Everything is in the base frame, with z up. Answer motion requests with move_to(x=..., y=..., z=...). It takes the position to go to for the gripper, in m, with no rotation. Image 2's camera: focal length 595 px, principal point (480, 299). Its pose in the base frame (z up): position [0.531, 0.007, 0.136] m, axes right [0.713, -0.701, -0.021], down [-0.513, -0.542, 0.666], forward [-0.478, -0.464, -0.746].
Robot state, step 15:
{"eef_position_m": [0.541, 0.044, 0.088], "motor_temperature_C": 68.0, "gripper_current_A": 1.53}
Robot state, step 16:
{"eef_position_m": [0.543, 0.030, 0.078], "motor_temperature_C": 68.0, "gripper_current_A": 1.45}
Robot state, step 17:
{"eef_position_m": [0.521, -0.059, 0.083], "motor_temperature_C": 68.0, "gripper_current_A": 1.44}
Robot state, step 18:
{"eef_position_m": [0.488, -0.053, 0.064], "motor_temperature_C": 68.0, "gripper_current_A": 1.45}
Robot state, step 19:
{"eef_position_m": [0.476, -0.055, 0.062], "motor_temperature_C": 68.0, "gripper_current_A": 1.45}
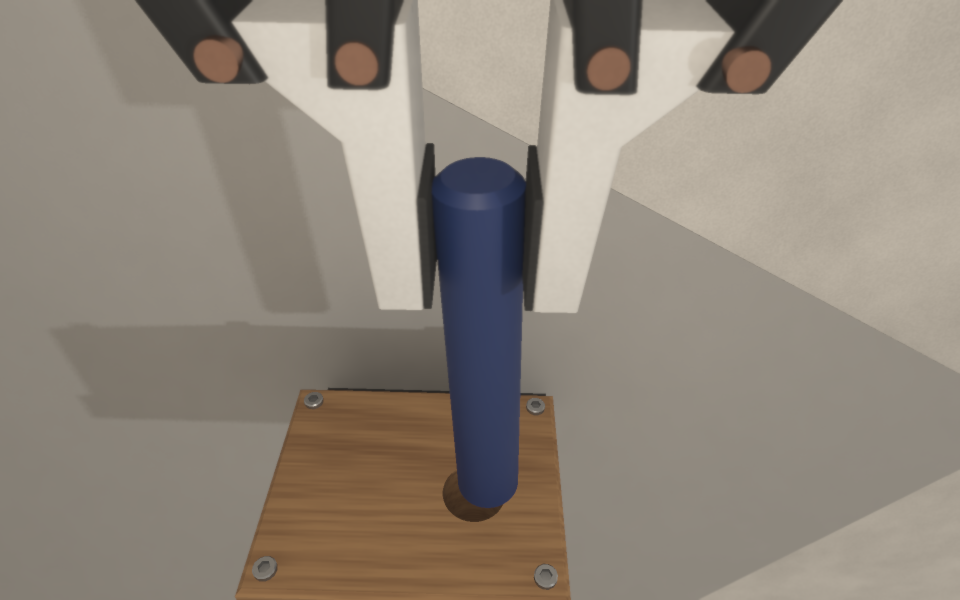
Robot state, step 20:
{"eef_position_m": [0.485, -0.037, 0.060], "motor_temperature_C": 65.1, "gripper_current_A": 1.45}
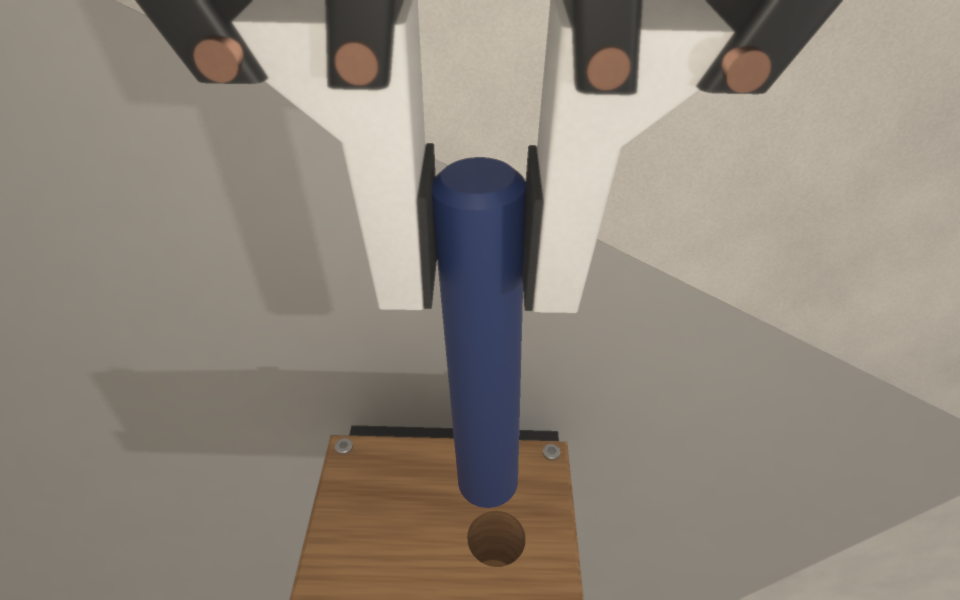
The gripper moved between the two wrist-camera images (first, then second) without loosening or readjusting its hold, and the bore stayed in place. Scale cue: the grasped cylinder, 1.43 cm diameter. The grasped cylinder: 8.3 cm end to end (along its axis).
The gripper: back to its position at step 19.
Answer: move_to(x=0.476, y=-0.055, z=0.062)
